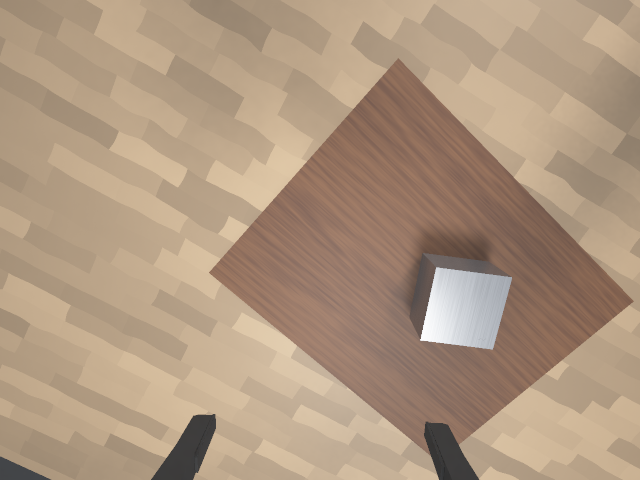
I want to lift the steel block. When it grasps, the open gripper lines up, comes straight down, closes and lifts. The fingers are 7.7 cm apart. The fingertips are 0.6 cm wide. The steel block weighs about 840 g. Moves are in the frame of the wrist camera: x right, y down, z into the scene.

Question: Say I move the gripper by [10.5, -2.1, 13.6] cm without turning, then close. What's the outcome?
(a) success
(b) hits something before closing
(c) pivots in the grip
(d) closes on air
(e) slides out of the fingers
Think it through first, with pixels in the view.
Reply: Open fingertips: [409, 301] and [513, 304]
Their height above the table: 2.1 cm
Way in: clear.
The fingers overlap it by 1.6 cm from their tips.
Width at the pads: 5.3 cm
Once gripped, the pads press on it about 5° from head-on.
Weight: about 840 g
Center of mass: [456, 299], 0.2 cm horizontally from the middle of where it's gripped
The pads can hold that.
Answer: a

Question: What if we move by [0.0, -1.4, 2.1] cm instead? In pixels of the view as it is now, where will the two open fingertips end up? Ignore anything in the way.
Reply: [229, 364] and [410, 370]

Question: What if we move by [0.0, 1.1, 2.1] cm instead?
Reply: [229, 423] and [410, 429]
